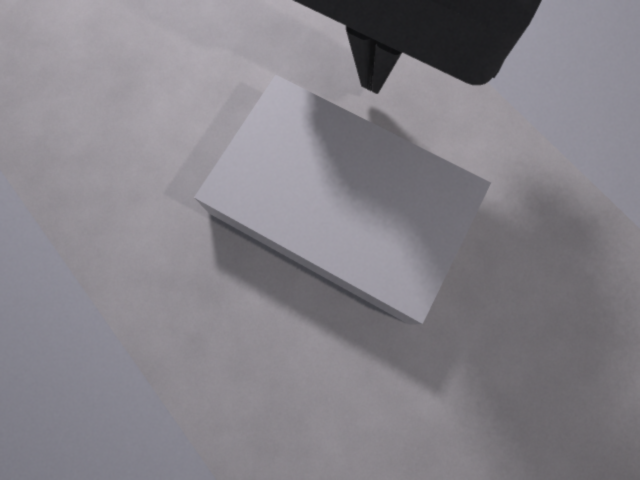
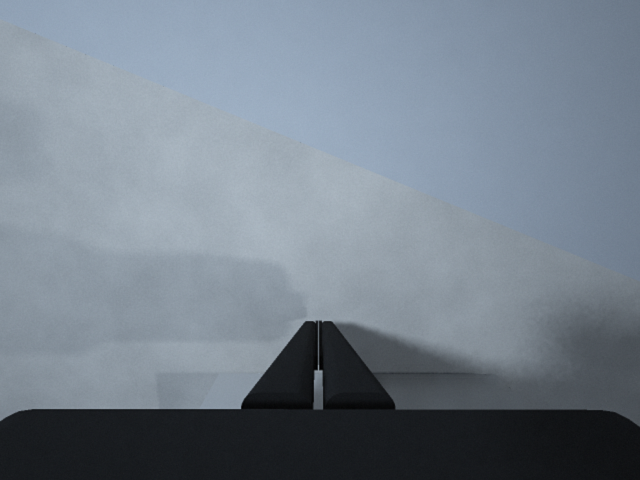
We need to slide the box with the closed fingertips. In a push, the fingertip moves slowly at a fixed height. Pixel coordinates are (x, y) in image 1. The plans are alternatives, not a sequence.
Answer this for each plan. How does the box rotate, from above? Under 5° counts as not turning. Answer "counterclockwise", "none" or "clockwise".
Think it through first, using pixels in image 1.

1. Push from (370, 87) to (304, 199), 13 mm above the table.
Center of mass: (342, 198)
Looking along the push, its line passes 21 mm right of the center of mass.
Pushing on the right turns it counterclockwise.
Answer: counterclockwise

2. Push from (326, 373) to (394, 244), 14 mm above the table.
Center of mass: (342, 198)
Looking along the push, its line passes 42 mm right of the center of mass.
Pushing on the right turns it counterclockwise.
Answer: counterclockwise

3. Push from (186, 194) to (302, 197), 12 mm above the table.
Center of mass: (342, 198)
Looking along the push, its line passes 2 mm left of the center of mass.
That leaves almost no lever to turn it.
Answer: none

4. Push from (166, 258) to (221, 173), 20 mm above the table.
Center of mass: (342, 198)
Looking along the push, its line passes 74 mm left of the center of mass.
Pushing on the left turns it clockwise.
Answer: clockwise

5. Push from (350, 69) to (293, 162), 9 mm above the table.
Center of mass: (342, 198)
Looking along the push, its line passes 41 mm right of the center of mass.
Pushing on the right turns it counterclockwise.
Answer: counterclockwise
